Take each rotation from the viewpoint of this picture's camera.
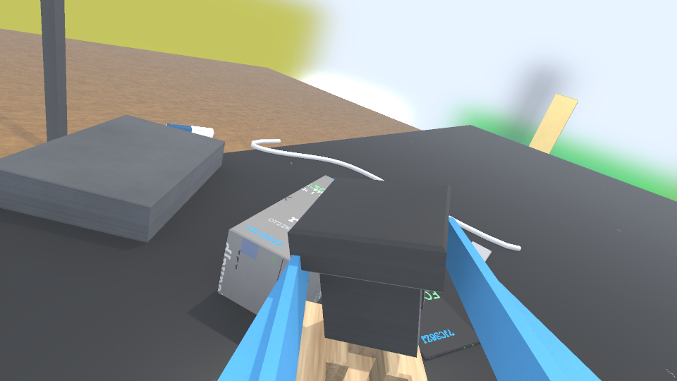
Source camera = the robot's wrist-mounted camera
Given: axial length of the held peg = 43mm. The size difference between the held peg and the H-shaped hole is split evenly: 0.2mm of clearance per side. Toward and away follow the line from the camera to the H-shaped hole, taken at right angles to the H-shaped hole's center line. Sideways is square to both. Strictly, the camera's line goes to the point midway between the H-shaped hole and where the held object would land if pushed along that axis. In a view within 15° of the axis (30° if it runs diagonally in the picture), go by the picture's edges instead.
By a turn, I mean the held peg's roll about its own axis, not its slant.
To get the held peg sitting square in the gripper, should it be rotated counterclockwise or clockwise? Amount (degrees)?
17° counterclockwise

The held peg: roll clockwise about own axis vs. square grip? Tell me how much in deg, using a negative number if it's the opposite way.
17
